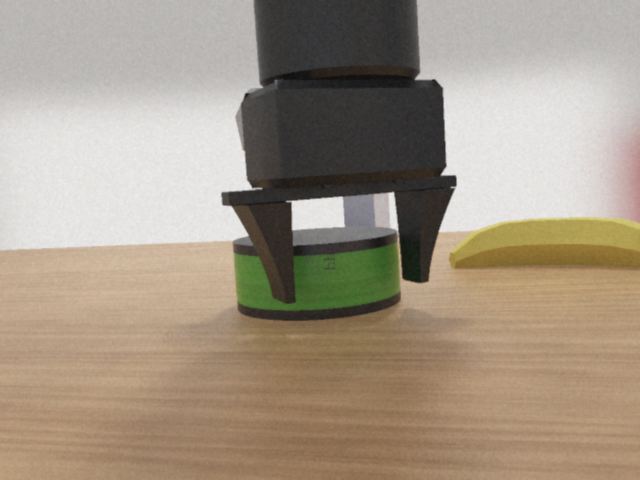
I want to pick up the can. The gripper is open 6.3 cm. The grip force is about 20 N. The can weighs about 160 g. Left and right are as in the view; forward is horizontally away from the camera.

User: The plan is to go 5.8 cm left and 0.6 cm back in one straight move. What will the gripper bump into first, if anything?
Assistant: The can
